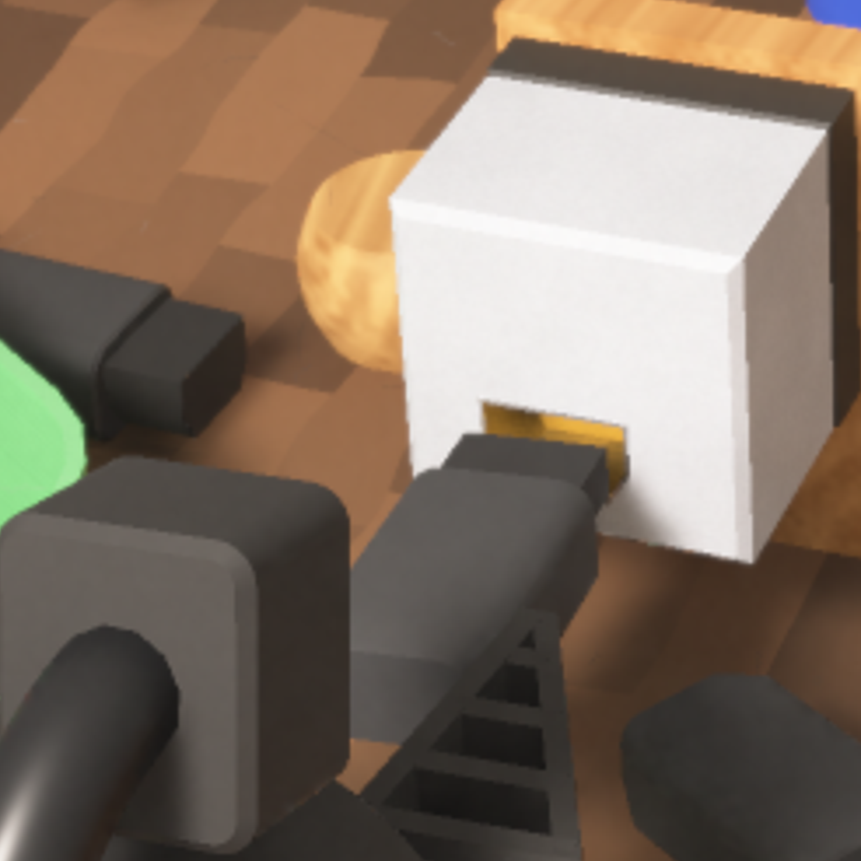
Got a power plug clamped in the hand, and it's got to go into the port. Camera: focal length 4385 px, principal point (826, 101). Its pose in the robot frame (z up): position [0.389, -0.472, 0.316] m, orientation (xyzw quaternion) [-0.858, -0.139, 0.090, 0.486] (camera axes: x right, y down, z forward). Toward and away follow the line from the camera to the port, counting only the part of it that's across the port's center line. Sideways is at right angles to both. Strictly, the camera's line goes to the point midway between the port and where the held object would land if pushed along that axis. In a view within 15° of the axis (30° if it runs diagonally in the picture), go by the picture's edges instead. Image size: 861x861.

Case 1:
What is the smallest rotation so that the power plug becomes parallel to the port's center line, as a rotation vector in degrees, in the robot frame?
[5, 0, -4]
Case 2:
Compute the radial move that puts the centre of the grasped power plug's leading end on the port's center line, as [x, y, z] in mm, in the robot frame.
[0.0, 0.0, 0.0]
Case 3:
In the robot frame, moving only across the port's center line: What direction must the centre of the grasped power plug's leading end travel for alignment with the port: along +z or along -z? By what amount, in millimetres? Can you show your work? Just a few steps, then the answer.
Move right ≈ 0.0 mm, along [0.86, 0.00, -0.50]
Move to the far side ≈ 0.0 mm, along [-0.50, 0.00, -0.86]
z: 0.0 × -0.5 + 0.0 × -0.86 = 0.0 mm
=> 0.0 mm
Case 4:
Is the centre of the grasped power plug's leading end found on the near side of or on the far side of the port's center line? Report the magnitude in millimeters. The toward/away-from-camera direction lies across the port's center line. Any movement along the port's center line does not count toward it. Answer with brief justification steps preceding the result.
Leading end at (538, 478), port at (555, 453)
Gap along the axis ≈ 5.6 mm
Pushed straight in, it lands at (555, 453)
Its miss has a component of 0.2 px to the near side
Scale that way ≈ 5.87 px/mm
Offset = 0.2 / 5.87 = 0.0 mm
=> 0.0 mm
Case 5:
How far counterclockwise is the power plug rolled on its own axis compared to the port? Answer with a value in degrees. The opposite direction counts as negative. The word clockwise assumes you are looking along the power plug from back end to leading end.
+2
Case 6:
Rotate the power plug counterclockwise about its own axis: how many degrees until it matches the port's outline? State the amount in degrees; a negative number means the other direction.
-2
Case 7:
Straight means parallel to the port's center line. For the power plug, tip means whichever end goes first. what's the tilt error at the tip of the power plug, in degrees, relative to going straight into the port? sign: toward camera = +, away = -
-7°
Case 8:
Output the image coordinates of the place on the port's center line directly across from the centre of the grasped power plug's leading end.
(538, 478)
